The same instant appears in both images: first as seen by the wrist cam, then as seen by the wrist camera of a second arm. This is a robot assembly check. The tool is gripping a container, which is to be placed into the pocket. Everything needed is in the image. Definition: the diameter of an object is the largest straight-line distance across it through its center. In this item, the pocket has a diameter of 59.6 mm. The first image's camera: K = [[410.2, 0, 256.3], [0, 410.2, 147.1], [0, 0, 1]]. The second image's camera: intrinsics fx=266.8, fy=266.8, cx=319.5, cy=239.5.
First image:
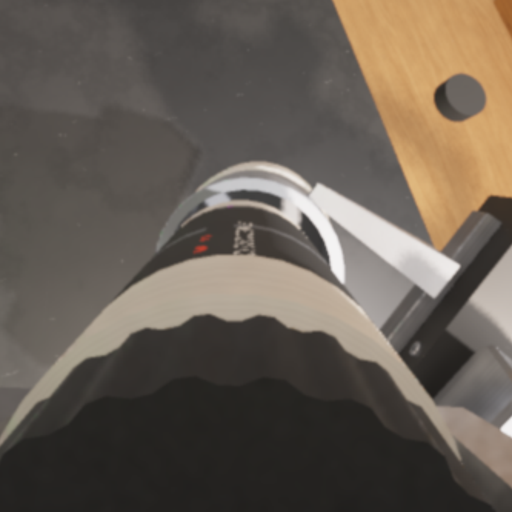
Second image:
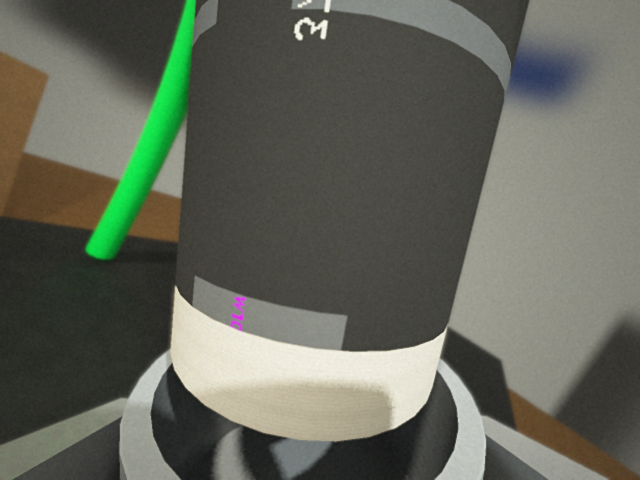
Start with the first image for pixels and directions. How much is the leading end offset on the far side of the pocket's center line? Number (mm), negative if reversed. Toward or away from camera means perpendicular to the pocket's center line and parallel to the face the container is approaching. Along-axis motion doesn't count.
+0.5

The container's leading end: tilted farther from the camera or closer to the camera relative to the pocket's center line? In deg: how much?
4° farther

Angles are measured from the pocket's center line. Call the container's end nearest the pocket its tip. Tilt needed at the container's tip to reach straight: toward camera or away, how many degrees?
Toward, 4°

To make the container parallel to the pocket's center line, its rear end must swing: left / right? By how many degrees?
4° left

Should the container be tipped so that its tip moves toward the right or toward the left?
Its tip should move toward the right.

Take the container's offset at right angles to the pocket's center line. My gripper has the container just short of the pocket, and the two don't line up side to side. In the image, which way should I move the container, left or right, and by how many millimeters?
Right, 2.0 mm

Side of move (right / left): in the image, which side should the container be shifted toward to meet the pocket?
Right
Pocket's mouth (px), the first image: (247, 273)
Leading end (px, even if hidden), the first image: (239, 278)
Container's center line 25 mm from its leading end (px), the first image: (238, 305)
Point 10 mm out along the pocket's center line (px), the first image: (244, 283)
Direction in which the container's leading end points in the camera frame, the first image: [-0.03, 0.02, 1.00]
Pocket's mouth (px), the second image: (308, 367)
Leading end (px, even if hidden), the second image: (305, 340)
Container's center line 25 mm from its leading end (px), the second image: (322, 232)
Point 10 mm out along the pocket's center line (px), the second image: (311, 324)
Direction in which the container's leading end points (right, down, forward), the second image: [-0.16, 0.97, 0.16]
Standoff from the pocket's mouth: 5.4 mm
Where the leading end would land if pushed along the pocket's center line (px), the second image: (303, 362)
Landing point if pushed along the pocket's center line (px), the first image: (241, 273)

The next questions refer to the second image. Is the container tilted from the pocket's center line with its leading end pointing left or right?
Left

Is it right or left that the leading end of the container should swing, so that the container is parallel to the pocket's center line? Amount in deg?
5° right

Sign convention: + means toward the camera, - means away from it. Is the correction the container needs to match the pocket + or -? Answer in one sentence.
The correction is +.
